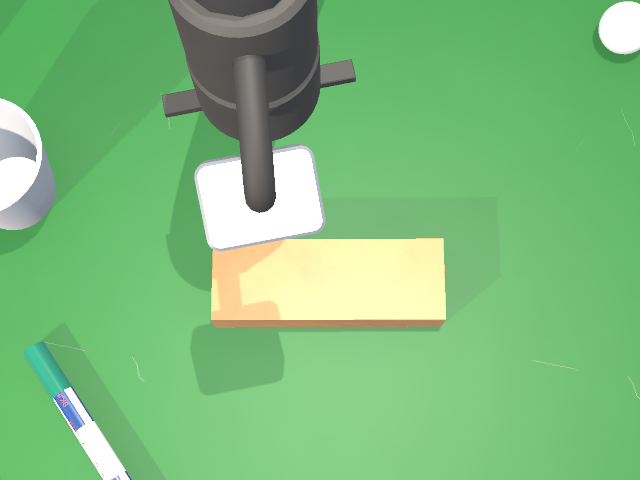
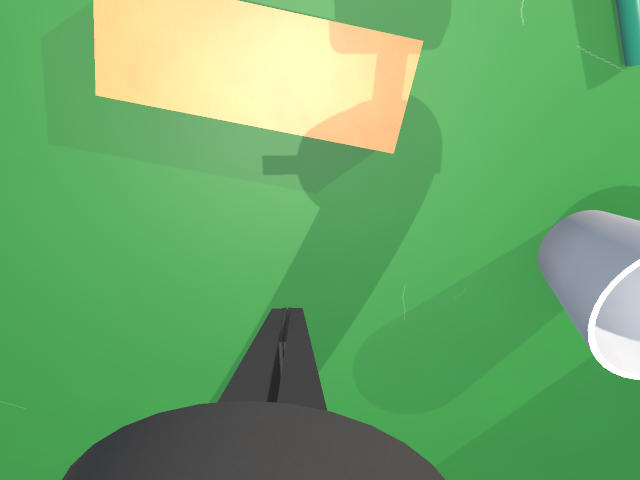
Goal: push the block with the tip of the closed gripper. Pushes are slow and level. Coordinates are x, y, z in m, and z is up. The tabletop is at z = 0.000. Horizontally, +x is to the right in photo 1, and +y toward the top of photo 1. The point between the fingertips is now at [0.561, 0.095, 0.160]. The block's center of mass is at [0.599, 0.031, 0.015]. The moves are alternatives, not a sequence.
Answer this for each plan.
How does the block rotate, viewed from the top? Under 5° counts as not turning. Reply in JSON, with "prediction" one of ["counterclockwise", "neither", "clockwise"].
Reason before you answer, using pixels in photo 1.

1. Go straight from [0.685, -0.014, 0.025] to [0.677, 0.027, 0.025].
Center of mass: [328, 283]
Path: [451, 342] to [438, 286]
Looking along the push, its line passes 0.076 m right of the center of mass.
Pushing on the right turns it counterclockwise.
Answer: {"prediction": "counterclockwise"}

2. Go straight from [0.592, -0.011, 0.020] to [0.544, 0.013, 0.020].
Center of mass: [328, 283]
Path: [319, 340] to [251, 307]
Looking along the push, its line passes 0.040 m left of the center of mass.
Pushing on the left turns it clockwise.
Answer: {"prediction": "clockwise"}

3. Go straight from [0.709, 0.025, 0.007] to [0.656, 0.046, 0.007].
Center of mass: [328, 283]
Path: [479, 293] to [406, 265]
Looking along the push, its line passes 0.035 m right of the center of mass.
Pushing on the right turns it counterclockwise.
Answer: {"prediction": "counterclockwise"}

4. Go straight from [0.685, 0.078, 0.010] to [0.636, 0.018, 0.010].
Center of mass: [328, 283]
Path: [445, 222] to [380, 302]
Looking along the push, its line passes 0.037 m left of the center of mass.
Pushing on the left turns it clockwise.
Answer: {"prediction": "clockwise"}

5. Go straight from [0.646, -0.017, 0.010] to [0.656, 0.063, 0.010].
Center of mass: [328, 283]
Path: [395, 351] to [406, 241]
Looking along the push, its line passes 0.053 m right of the center of mass.
Pushing on the right turns it counterclockwise.
Answer: {"prediction": "counterclockwise"}
